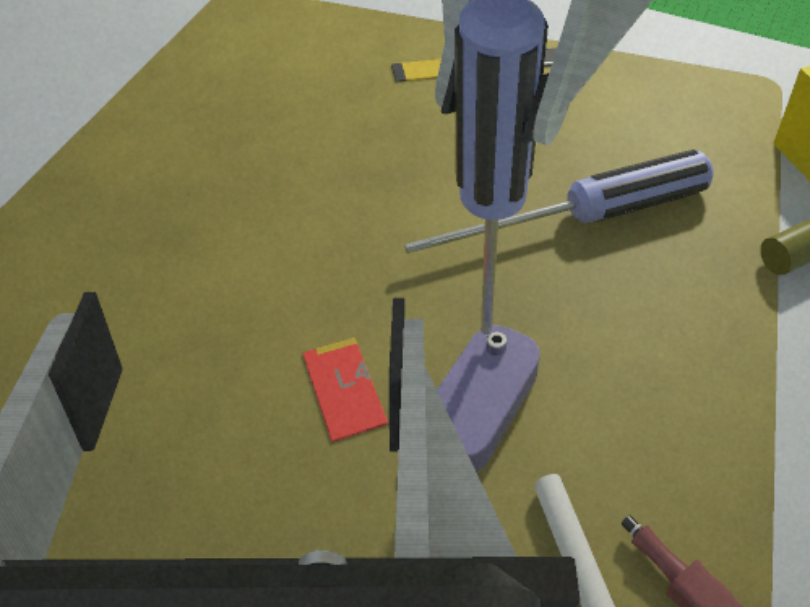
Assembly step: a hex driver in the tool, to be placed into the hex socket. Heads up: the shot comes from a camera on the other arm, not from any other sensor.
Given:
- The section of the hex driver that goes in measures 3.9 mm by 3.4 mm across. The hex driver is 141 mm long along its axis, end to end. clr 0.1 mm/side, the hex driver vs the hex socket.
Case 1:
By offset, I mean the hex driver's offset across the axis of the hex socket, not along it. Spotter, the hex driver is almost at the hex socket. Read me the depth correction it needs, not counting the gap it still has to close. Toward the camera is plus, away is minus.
+3.0 mm
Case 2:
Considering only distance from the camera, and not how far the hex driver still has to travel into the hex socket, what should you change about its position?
Move it closer to the camera
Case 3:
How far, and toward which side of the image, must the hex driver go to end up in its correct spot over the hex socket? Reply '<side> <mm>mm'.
right 4.0mm
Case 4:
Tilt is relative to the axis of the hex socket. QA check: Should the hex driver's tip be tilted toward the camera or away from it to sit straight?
The tip should be tilted 10° toward the camera.
